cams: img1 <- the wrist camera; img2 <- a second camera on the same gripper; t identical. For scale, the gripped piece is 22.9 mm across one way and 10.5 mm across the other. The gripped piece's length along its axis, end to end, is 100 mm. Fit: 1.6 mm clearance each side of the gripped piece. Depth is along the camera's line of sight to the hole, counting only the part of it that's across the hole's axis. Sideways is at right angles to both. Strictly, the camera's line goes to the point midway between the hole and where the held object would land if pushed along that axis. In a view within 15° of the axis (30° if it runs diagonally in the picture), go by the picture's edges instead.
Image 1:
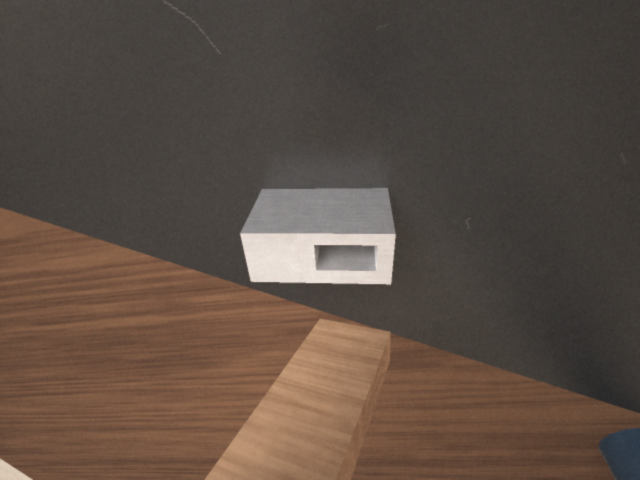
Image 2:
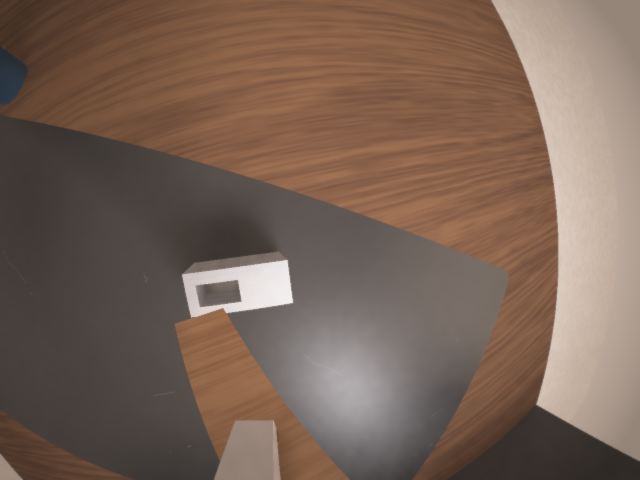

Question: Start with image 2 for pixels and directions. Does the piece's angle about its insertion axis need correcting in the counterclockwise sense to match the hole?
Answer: No.
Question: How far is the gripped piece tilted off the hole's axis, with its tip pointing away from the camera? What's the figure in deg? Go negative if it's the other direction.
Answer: -3
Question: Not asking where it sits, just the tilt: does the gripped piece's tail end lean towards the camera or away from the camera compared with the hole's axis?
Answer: away
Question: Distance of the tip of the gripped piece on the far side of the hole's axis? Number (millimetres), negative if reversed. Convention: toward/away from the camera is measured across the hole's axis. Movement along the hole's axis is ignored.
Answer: 3.2
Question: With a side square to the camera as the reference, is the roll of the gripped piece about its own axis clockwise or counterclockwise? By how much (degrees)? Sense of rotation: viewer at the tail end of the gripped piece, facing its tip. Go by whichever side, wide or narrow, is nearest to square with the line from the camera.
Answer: 1° clockwise
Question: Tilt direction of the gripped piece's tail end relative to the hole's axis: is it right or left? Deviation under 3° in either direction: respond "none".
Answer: right
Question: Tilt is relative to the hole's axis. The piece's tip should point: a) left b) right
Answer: b
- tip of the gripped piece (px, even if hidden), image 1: (354, 337)
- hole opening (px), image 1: (345, 258)
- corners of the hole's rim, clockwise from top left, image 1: (314, 244), (377, 245), (376, 271), (315, 270)
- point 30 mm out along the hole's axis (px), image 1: (343, 310)
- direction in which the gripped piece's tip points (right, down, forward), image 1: [0.39, -0.35, 0.85]
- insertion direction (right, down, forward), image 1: [0.08, -0.57, 0.82]
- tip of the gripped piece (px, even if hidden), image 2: (202, 324)
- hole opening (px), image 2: (218, 293)
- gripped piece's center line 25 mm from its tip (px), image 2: (216, 359)
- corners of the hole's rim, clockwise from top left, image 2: (195, 285), (238, 279), (241, 301), (199, 307)
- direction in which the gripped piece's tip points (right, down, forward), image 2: [-0.56, -0.26, 0.78]
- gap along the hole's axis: 42.8 mm
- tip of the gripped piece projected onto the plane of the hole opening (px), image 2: (212, 296)
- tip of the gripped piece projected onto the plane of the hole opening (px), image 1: (354, 255)
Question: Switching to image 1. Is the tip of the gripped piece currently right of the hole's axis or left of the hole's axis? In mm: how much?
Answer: 3.9 mm right
